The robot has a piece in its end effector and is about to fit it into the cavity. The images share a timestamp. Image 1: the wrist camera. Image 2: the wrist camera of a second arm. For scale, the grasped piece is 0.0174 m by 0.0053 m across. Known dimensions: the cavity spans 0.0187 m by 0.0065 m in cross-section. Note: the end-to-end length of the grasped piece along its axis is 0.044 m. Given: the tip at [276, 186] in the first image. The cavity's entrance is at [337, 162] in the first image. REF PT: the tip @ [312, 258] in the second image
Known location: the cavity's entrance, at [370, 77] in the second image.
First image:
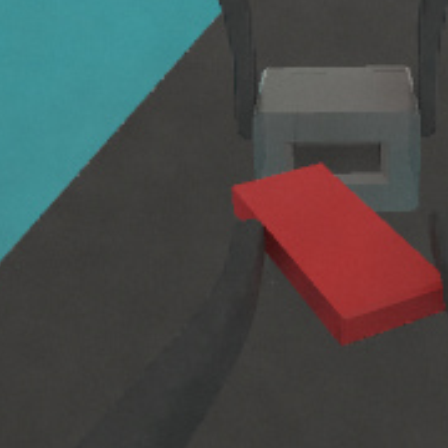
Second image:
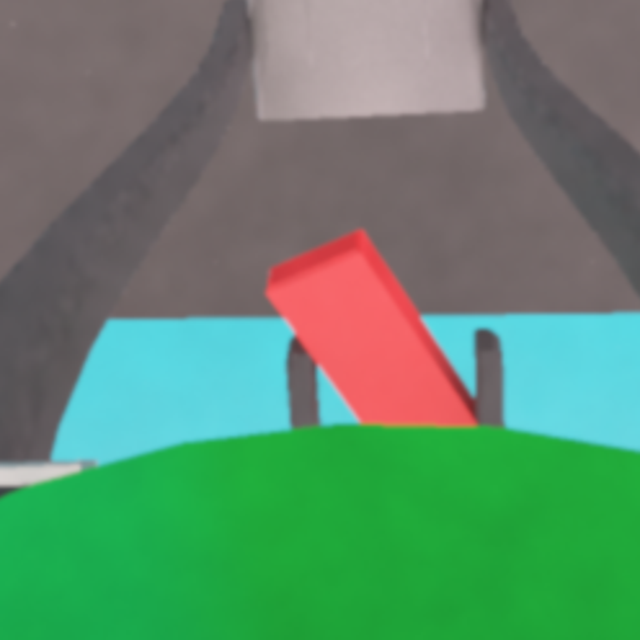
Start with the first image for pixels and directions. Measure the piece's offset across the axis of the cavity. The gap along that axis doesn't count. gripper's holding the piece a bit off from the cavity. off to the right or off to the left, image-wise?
to the left
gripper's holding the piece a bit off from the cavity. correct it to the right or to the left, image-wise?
to the right
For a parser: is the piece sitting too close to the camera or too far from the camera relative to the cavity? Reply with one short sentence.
It is too close to the camera.
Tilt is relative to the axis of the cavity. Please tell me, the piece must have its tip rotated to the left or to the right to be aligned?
To the right.
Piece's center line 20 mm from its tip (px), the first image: [324, 236]
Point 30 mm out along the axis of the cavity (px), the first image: [337, 229]
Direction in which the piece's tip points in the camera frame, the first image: [-0.43, -0.31, 0.85]
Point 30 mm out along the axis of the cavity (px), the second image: [378, 233]
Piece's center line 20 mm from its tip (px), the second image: [371, 342]
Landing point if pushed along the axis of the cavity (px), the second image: [301, 106]
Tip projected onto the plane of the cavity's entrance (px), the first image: [284, 128]
